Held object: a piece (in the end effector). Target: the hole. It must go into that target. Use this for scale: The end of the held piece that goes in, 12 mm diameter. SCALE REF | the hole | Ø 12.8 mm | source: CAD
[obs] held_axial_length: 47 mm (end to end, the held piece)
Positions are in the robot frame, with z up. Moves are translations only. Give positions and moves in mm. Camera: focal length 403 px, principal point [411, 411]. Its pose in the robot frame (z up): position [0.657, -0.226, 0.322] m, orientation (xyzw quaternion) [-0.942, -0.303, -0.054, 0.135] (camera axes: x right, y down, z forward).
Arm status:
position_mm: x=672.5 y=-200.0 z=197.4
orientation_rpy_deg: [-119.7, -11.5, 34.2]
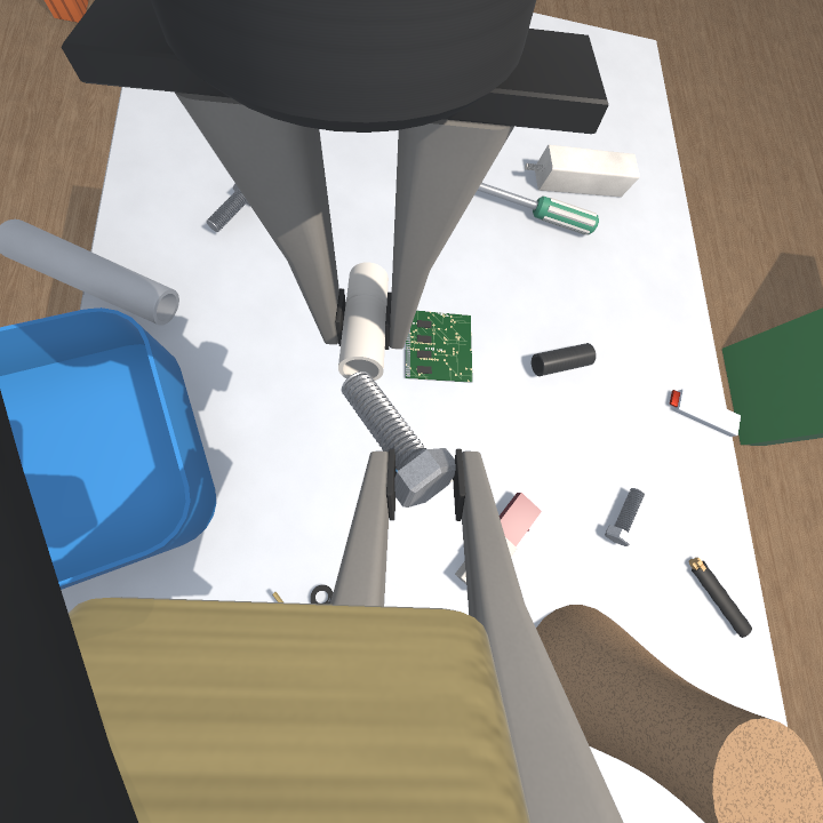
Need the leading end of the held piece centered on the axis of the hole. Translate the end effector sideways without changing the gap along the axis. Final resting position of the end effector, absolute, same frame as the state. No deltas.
x=673.4 y=-198.7 z=199.8

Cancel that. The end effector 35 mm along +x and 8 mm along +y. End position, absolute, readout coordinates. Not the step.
x=707.5 y=-192.0 z=197.4
